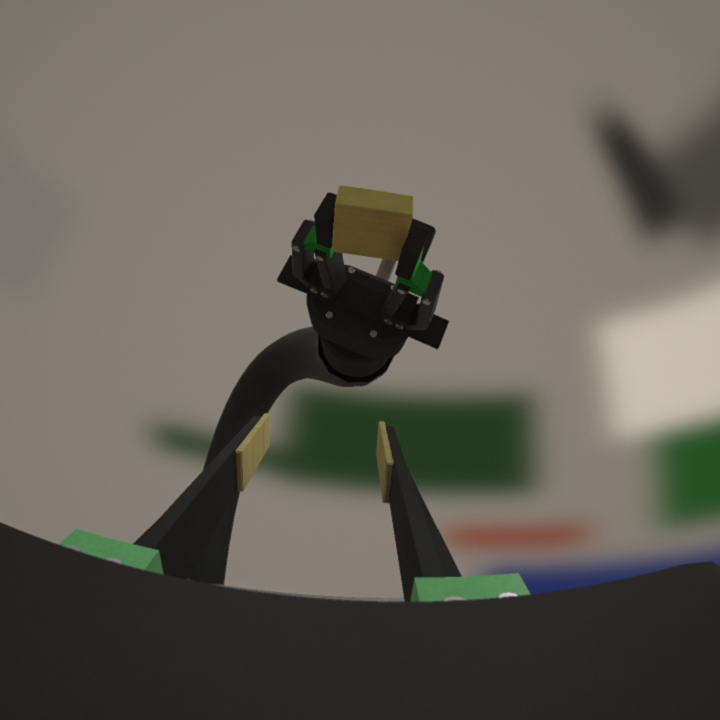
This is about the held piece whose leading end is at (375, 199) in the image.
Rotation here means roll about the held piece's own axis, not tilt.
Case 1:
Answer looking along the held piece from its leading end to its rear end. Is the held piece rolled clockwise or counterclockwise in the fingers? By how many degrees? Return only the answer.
Counterclockwise, 16.5°
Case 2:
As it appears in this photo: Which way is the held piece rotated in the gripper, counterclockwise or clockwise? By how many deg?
Counterclockwise, 16.5°
